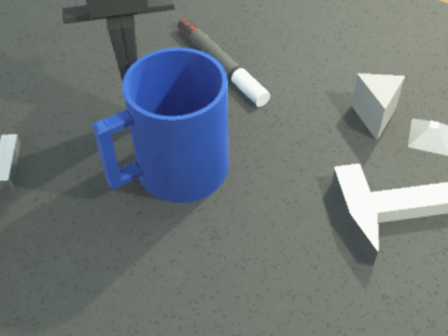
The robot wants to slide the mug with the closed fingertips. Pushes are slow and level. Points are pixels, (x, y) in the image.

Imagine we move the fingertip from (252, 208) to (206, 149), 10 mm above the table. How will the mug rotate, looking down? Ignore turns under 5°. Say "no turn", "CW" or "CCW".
CCW
